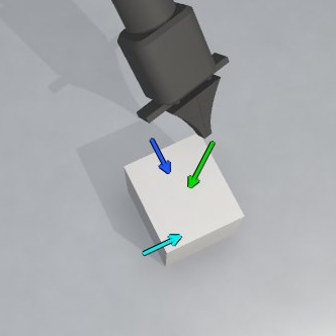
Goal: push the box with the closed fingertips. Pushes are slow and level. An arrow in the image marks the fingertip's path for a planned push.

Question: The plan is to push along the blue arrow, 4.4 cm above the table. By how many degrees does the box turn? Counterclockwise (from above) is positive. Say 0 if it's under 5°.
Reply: 0
